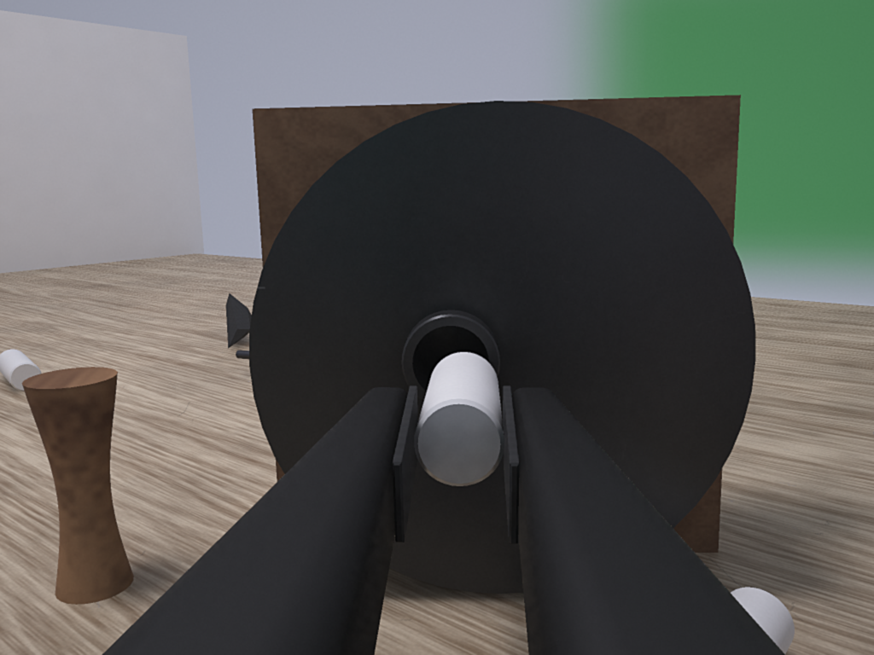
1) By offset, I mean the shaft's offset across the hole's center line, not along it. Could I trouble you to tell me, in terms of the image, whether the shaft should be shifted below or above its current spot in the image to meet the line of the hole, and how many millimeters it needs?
Above, 3.8 mm

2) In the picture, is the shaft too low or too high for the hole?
It's too low in the picture.

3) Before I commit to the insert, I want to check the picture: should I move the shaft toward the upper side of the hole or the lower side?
Move it toward the upper side in the picture.

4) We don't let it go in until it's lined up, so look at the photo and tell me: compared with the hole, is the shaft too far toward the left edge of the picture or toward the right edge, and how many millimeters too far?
Toward the right edge, 2.9 mm

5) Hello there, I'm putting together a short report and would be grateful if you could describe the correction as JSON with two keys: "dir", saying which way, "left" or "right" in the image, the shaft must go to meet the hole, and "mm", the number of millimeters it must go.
{"dir": "left", "mm": 2.9}

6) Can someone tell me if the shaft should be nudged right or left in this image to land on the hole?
It should be nudged left.

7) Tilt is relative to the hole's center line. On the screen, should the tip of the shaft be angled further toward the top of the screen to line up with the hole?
Yes

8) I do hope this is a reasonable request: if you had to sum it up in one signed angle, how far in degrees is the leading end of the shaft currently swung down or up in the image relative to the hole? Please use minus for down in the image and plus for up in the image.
-2°
